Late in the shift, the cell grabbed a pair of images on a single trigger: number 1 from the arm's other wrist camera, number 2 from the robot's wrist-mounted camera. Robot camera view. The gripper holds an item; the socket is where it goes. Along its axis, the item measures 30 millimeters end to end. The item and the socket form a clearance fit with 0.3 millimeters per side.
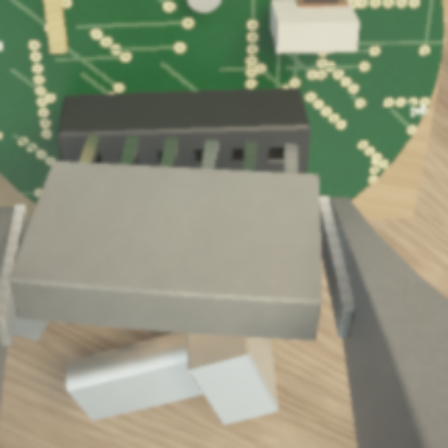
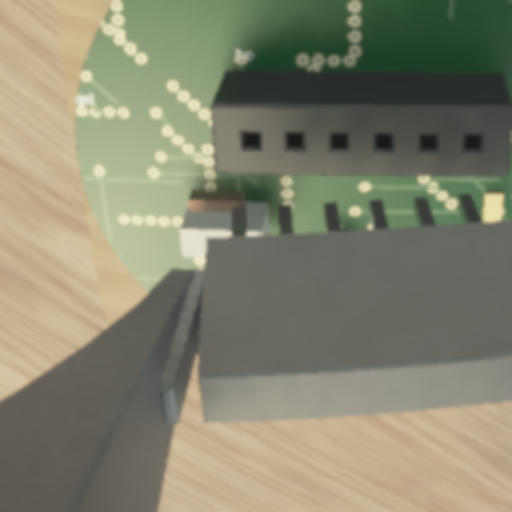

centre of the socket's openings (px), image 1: (184, 157)
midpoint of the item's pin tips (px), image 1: (191, 143)
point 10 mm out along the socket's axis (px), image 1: (187, 204)
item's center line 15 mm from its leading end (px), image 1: (179, 219)
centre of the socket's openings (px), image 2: (361, 142)
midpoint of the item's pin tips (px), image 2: (352, 206)
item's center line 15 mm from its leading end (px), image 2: (368, 288)
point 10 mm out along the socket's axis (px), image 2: (359, 188)
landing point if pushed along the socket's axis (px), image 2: (354, 185)
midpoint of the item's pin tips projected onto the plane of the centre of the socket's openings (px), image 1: (190, 123)
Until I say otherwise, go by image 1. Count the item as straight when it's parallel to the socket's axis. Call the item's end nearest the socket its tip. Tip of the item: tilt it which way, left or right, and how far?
8° to the left
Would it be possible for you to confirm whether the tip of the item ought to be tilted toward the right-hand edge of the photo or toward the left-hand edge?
It ought to be tilted toward the left-hand edge.
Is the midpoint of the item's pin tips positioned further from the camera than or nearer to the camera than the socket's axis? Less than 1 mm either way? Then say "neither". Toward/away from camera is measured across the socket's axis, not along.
nearer
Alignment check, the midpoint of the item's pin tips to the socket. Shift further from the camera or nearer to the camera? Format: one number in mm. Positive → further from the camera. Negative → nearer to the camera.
5.6
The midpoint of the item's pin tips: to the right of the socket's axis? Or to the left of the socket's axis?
right
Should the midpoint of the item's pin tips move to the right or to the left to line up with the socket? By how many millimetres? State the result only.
1.0 mm left
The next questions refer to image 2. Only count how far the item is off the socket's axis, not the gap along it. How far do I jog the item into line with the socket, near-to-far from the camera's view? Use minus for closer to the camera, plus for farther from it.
-5.7 mm
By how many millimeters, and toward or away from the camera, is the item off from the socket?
5.7 mm away from the camera.
